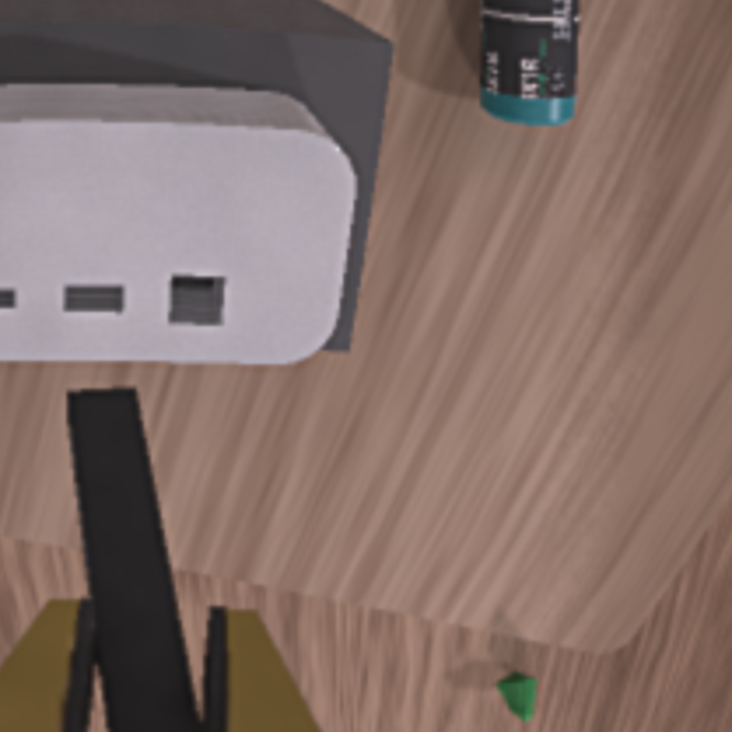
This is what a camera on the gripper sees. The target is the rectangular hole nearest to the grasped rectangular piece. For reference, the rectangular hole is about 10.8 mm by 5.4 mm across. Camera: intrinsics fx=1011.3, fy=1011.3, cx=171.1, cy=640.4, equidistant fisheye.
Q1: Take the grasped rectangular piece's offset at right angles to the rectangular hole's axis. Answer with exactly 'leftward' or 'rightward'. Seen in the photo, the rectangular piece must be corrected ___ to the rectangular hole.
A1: leftward

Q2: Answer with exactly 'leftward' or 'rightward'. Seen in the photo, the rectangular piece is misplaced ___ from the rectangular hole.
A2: rightward

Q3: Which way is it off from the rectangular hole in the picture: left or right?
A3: Right

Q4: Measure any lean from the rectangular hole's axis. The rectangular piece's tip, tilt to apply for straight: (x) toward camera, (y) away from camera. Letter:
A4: y

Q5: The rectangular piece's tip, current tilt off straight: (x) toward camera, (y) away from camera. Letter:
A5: x

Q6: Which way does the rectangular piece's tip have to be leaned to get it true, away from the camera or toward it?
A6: Away

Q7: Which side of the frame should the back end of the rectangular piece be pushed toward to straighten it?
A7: Left

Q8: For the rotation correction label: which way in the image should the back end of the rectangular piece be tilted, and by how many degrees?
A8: Left, 6°
